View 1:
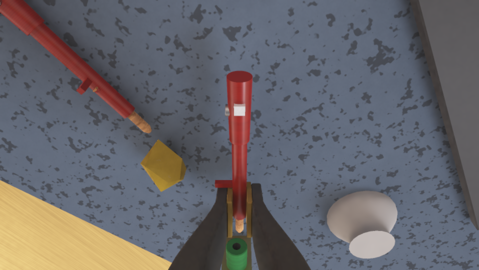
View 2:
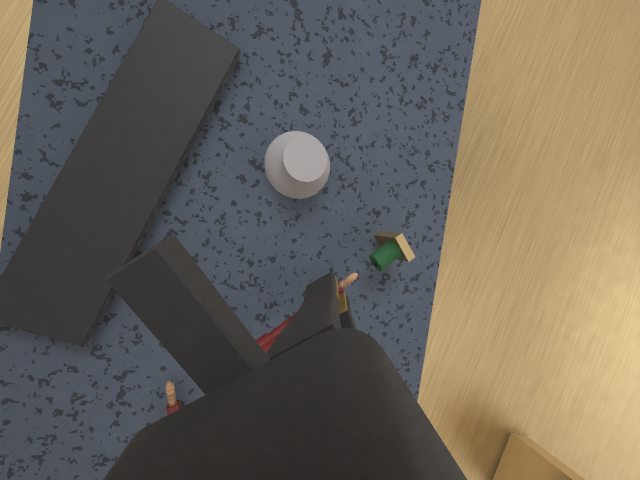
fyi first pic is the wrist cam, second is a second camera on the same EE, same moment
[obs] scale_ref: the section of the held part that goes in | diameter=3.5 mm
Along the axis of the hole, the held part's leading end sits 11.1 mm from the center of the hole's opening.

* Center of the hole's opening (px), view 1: (236, 246)
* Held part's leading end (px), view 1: (239, 231)
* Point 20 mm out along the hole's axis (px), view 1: (236, 218)
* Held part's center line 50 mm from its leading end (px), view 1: (239, 143)
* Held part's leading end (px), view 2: (357, 273)
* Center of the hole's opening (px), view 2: (375, 263)
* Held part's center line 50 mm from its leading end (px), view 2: (274, 336)
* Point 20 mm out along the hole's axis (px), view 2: (344, 286)
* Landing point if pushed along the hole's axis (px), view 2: (373, 261)
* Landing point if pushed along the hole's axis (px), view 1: (239, 246)
